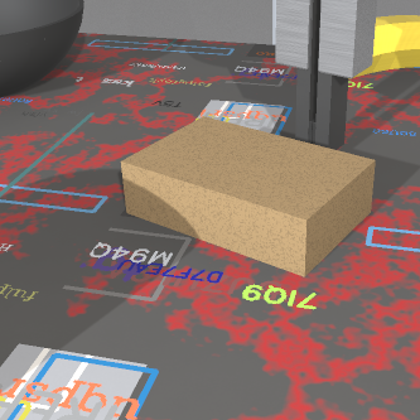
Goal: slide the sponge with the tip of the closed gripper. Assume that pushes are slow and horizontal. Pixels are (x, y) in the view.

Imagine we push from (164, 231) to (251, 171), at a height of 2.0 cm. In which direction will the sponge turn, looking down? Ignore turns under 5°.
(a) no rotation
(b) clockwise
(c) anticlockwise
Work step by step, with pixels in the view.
In the view, it goes mostly right.
The center of mass is at (248, 187). Projected to the push's height, it's at (248, 173).
The push's line passes through the center of mass.
Pushing right, through the center of mass, slides it with almost no turn.
Answer: a
